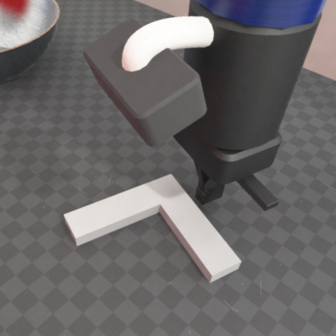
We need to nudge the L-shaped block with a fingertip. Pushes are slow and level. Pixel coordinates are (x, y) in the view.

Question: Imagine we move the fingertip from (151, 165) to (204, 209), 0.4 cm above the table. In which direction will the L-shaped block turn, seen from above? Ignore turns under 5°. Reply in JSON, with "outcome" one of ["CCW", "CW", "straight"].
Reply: {"outcome": "CW"}
